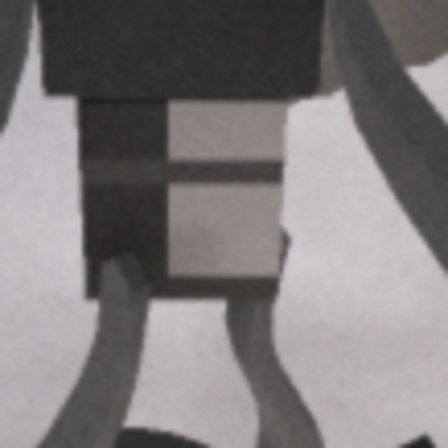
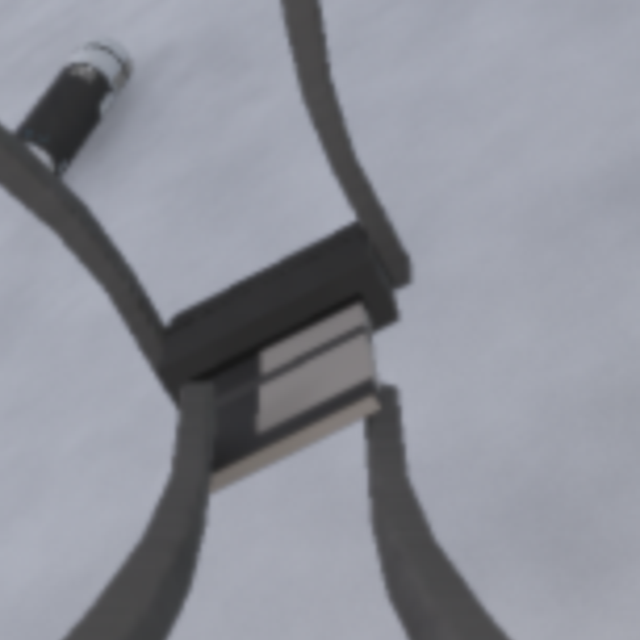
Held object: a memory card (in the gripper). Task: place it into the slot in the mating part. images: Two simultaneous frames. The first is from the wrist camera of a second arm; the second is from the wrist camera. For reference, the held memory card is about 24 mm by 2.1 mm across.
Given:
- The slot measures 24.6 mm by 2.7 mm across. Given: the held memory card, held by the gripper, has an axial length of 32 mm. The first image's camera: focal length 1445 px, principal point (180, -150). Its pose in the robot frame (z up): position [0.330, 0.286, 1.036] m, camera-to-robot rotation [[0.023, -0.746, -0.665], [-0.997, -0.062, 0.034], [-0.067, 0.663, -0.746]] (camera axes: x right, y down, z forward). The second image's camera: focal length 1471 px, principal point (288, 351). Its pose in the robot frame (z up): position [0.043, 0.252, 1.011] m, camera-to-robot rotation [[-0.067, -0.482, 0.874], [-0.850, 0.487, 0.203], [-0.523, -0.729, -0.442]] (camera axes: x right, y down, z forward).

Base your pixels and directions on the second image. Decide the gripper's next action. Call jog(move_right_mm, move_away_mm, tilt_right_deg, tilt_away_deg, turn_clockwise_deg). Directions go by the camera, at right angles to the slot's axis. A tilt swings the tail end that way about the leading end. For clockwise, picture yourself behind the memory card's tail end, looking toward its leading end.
jog(-0.1, 0.1, 0, 0, 0)

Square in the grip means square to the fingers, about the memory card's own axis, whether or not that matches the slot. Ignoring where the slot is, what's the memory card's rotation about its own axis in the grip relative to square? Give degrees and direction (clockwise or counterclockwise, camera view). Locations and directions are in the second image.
29° counterclockwise

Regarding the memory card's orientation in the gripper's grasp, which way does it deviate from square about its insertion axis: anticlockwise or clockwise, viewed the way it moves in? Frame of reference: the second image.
Anticlockwise
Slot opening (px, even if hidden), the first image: (180, 72)
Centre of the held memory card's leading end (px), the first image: (181, 95)
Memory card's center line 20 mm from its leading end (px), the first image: (181, 224)
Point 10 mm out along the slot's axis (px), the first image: (180, 140)
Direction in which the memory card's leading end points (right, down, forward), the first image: [0.00, -0.86, -0.51]
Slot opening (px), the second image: (277, 345)
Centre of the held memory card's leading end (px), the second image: (277, 353)
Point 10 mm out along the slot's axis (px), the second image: (276, 372)
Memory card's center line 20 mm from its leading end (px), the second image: (275, 411)
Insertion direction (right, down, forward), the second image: [0.00, -0.32, 0.95]
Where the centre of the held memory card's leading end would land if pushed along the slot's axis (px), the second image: (277, 345)
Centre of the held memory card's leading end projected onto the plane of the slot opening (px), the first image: (181, 73)
